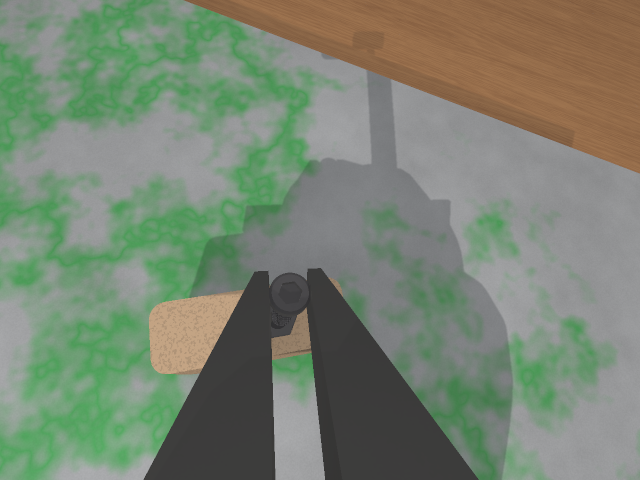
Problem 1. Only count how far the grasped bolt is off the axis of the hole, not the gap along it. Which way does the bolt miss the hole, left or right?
right
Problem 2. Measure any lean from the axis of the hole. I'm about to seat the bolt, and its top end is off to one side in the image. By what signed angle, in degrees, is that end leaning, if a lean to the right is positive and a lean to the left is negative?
3°
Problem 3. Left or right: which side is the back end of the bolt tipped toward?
Right
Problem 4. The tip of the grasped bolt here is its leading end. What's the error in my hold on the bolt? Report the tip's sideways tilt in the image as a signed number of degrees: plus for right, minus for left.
-3°
